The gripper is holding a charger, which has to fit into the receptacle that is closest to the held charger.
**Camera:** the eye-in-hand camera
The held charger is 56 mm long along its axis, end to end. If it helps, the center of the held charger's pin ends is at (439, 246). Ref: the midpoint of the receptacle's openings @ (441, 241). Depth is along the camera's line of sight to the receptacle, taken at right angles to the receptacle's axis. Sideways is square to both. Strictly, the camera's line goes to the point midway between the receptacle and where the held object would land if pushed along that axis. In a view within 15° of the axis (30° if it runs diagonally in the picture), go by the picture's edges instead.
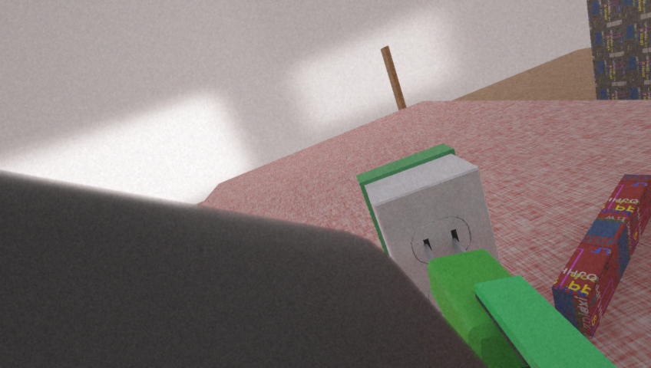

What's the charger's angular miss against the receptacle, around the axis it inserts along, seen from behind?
8 degrees clockwise
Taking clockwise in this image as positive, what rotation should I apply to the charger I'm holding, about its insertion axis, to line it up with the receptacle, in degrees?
-8°
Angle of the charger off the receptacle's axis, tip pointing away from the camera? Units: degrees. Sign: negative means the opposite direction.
0
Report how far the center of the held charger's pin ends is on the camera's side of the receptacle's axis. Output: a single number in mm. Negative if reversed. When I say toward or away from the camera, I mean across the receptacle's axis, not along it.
-1.7
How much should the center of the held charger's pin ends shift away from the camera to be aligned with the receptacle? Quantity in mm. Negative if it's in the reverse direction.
-1.7
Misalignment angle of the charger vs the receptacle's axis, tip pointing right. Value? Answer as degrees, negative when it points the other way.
1
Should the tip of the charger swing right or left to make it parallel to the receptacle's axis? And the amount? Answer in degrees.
left, 1 deg
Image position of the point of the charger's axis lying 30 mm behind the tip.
(471, 289)
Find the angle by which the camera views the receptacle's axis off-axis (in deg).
35 deg
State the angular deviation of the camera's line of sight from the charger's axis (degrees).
37 deg
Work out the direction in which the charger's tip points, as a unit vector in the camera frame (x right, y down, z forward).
[-0.02, -0.31, 0.95]
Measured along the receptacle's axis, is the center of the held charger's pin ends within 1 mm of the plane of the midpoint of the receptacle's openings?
yes
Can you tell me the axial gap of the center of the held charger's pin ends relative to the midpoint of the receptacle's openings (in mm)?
0.2 mm
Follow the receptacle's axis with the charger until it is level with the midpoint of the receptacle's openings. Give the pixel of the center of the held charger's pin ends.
(439, 246)
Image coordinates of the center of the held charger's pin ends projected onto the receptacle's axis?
(441, 241)
